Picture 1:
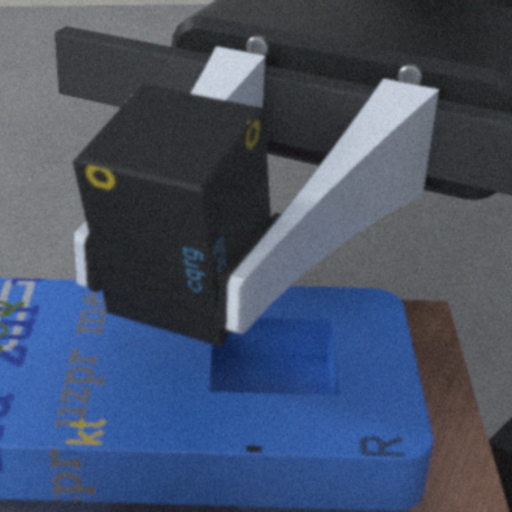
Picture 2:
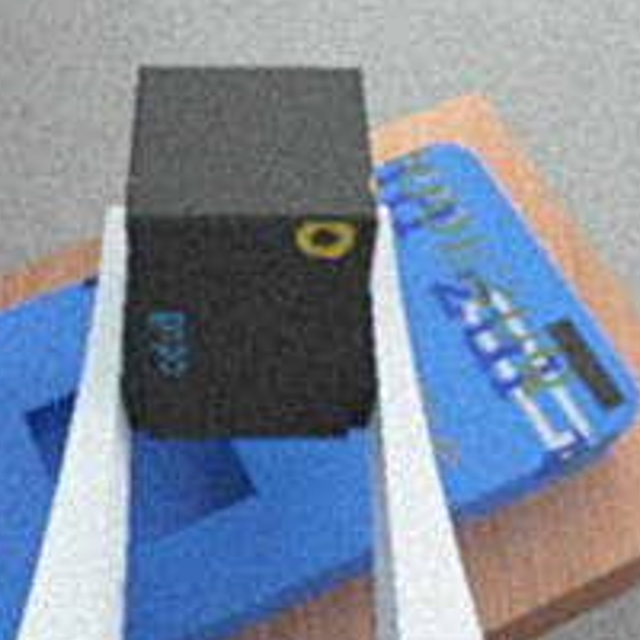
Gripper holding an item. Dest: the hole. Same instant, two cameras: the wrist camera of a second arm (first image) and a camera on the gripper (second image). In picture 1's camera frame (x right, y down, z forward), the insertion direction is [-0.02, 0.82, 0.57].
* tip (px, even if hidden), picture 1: (192, 289)
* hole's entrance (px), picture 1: (273, 354)
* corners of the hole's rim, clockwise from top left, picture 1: (212, 316), (331, 320), (340, 395), (209, 391)
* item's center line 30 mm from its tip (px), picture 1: (172, 149)
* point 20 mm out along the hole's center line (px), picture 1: (279, 260)
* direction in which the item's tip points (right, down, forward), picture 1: [0.09, 0.70, 0.71]
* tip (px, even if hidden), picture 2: (247, 364)
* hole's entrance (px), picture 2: (138, 452)
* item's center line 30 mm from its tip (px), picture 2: (250, 164)
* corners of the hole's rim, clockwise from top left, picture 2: (22, 413), (184, 345), (258, 493), (86, 571)
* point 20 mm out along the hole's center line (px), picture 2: (119, 384)
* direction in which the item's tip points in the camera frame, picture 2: [-0.02, 0.63, 0.78]
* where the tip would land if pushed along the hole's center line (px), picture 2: (248, 410)
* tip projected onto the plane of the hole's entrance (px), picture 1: (191, 349)

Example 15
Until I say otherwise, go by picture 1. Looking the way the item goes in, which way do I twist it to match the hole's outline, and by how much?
Counterclockwise, 25°

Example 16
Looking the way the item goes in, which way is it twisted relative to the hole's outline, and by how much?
Clockwise, 25°

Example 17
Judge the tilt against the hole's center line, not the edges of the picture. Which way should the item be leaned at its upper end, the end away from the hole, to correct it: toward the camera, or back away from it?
Back away from it

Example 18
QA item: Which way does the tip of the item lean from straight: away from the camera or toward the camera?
The tip leans 11° away from the camera.

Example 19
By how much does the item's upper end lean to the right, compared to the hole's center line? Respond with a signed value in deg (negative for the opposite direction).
-6

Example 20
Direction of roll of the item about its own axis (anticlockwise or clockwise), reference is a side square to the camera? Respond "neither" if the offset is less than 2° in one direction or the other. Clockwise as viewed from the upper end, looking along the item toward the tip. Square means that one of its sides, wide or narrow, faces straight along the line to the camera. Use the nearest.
clockwise
